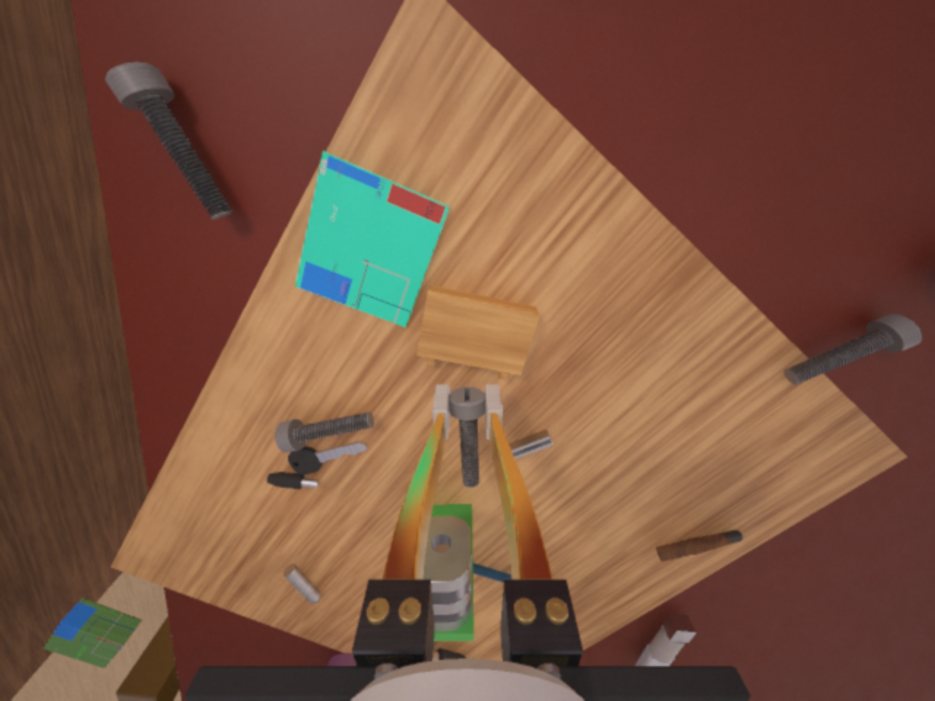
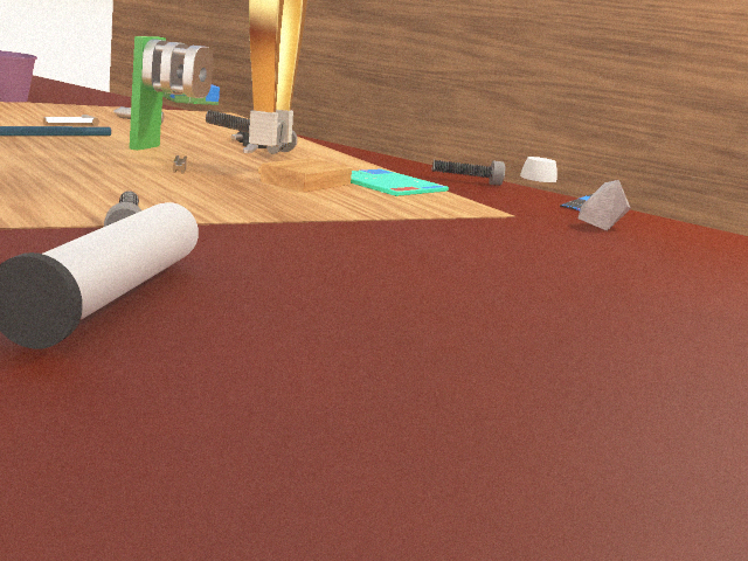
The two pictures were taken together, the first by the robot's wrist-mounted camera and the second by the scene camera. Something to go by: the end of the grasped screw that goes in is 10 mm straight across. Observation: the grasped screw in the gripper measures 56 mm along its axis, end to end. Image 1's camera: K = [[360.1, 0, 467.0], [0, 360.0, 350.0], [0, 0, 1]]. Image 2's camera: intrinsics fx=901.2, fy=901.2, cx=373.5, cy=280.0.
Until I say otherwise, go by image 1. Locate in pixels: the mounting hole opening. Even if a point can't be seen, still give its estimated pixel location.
[441, 543]
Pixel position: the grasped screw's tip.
[471, 481]
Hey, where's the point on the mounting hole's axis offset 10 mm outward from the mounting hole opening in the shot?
[440, 530]
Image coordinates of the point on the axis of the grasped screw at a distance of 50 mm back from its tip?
[467, 405]
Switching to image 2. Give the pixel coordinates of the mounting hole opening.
[203, 74]
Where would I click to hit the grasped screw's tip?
[208, 116]
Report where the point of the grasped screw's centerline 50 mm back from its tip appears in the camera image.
[272, 131]
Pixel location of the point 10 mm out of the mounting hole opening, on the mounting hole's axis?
[215, 76]
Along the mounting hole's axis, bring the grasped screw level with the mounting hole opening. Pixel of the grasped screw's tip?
[189, 113]
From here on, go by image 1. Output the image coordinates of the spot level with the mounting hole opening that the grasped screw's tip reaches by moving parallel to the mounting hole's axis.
[471, 500]
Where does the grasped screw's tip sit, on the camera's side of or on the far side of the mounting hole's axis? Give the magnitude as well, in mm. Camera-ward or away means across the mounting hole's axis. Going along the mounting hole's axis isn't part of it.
Far side, 26.0 mm
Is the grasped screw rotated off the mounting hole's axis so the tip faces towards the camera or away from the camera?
Towards
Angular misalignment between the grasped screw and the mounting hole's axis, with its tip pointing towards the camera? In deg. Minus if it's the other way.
+3
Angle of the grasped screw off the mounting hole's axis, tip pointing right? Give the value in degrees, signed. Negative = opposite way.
+1
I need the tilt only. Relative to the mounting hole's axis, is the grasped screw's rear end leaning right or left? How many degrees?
Left, 1 degree
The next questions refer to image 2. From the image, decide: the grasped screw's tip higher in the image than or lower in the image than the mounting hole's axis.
Lower
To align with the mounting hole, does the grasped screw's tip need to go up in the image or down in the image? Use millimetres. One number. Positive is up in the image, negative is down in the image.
+28.6
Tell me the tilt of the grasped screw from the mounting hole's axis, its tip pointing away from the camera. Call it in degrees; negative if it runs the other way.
-2
